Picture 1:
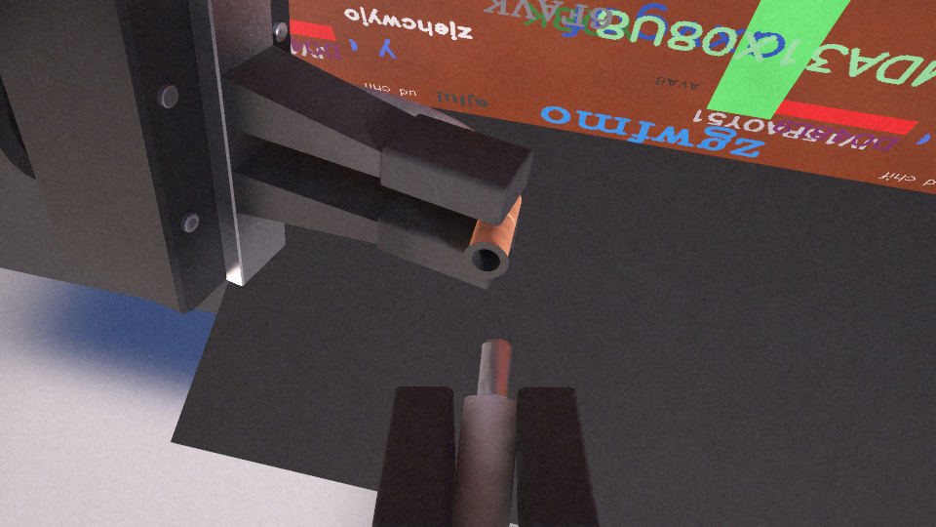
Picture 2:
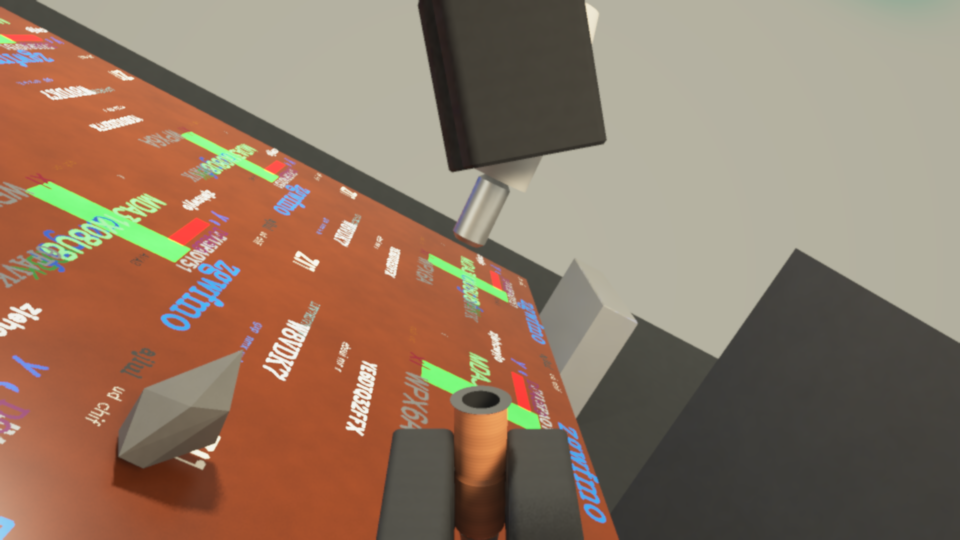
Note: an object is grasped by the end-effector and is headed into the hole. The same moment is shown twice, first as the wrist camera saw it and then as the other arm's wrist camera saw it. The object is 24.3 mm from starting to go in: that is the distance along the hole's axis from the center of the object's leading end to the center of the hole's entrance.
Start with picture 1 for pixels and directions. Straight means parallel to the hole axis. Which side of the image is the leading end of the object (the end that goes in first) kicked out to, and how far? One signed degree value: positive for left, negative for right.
7.8°

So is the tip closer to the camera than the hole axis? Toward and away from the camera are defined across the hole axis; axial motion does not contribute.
yes

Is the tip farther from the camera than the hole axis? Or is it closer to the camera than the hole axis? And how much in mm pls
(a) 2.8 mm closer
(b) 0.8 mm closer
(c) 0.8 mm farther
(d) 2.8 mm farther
a

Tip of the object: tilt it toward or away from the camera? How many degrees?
Away, 24.8°

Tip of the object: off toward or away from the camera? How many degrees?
Toward, 24.8°
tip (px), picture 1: (497, 342)
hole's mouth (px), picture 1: (485, 260)
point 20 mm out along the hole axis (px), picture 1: (467, 327)
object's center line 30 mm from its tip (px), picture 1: (480, 516)
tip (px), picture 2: (466, 242)
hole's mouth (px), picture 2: (481, 399)
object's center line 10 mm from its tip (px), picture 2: (493, 184)
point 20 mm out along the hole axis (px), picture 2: (482, 280)
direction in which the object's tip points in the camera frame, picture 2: [-0.43, 0.89, 0.15]
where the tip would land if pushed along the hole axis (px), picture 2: (465, 381)
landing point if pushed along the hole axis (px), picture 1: (517, 258)
